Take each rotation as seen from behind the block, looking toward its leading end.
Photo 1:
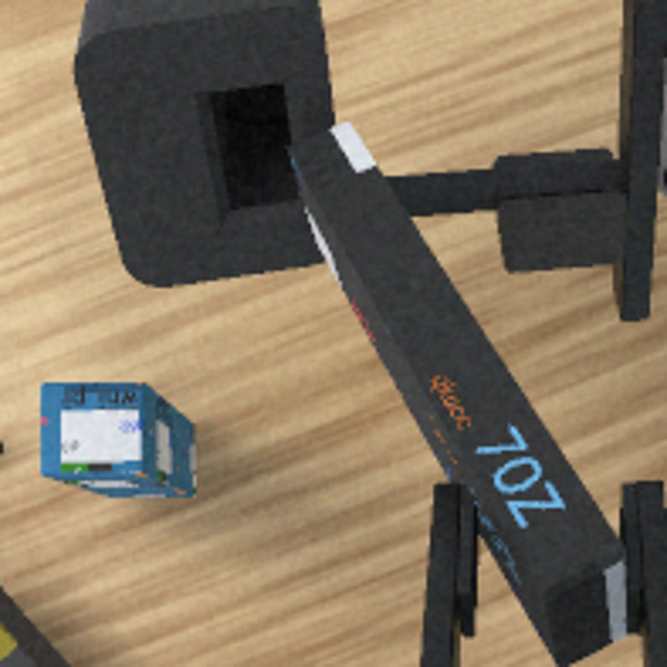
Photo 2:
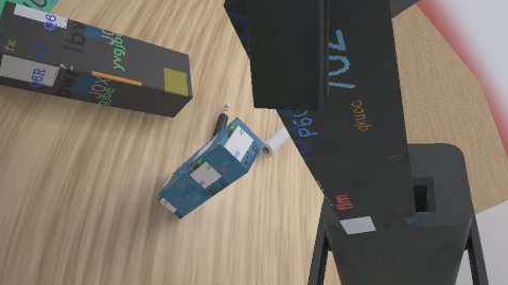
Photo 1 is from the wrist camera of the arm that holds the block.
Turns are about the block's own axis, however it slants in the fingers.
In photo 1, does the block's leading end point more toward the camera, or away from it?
away

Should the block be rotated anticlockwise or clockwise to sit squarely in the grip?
clockwise
